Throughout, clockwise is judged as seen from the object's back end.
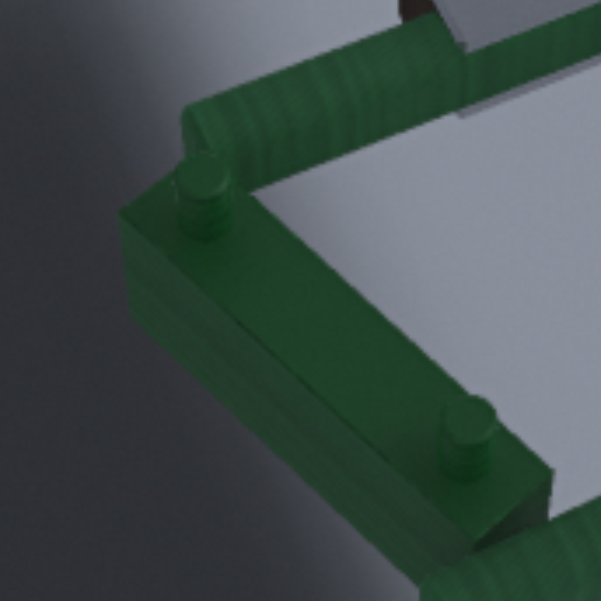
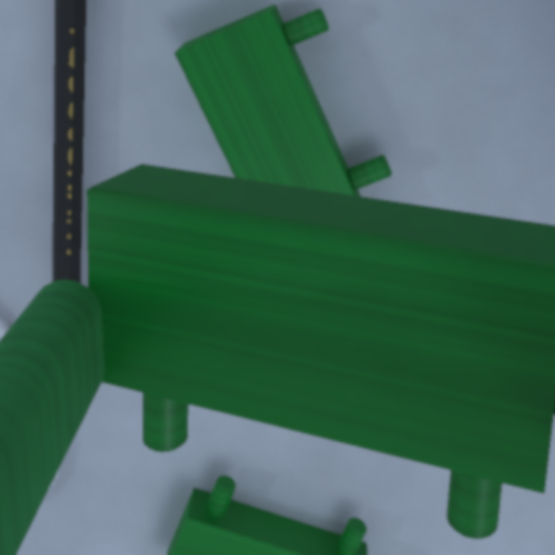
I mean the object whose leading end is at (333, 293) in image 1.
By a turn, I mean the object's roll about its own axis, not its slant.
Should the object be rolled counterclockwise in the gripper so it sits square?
Yes

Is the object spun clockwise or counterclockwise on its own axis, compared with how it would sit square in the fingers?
Clockwise
